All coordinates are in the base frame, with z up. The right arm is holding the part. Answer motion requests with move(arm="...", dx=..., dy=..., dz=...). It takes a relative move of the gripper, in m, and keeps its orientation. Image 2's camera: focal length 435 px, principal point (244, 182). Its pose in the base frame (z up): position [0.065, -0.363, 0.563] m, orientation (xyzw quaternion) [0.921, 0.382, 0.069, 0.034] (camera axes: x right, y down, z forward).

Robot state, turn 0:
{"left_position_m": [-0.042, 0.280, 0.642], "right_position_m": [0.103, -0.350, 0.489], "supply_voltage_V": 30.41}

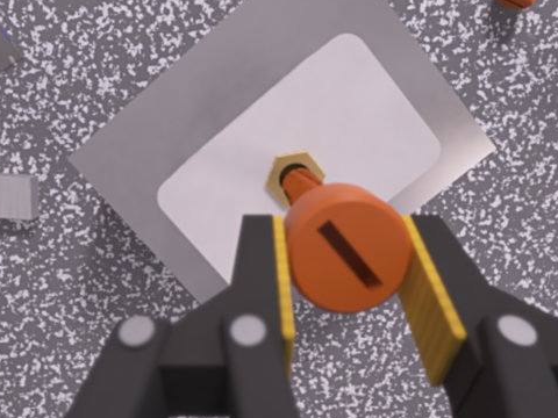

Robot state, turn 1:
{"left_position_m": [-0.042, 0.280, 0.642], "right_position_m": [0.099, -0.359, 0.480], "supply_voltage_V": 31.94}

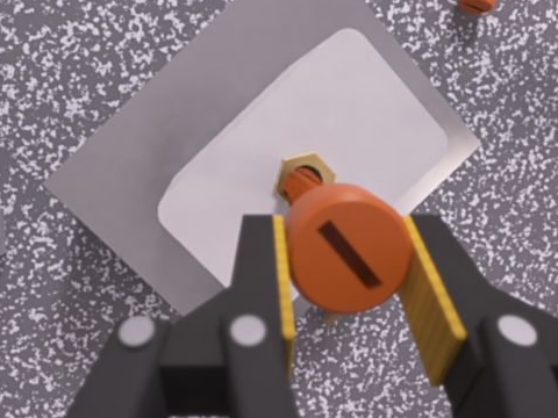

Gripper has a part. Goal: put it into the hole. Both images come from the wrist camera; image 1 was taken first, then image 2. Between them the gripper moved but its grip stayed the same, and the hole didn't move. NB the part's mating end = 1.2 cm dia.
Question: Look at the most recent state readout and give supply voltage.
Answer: 31.94 V

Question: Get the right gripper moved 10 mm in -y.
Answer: move(arm="right", dx=0.000, dy=-0.010, dz=0.000)
